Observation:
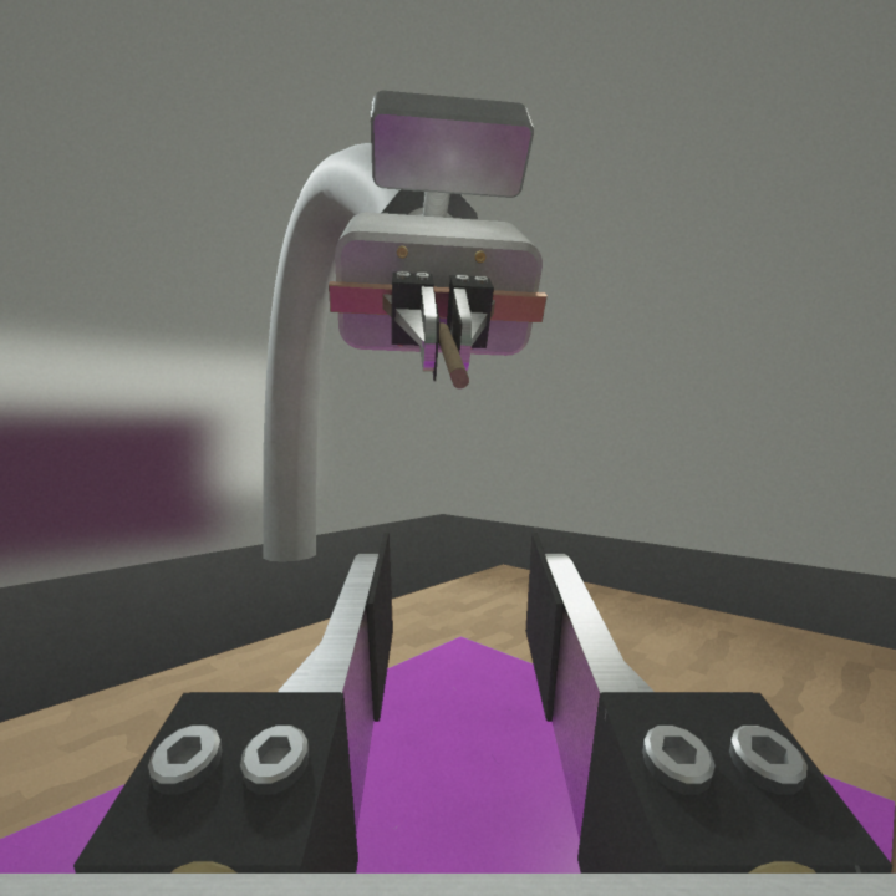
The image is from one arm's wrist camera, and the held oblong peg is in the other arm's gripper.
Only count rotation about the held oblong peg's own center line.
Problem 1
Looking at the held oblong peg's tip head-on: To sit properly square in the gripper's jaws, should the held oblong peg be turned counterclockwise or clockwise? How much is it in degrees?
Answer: Clockwise, 22°

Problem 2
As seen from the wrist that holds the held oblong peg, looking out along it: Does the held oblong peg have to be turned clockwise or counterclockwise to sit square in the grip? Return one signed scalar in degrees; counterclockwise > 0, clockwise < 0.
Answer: 22
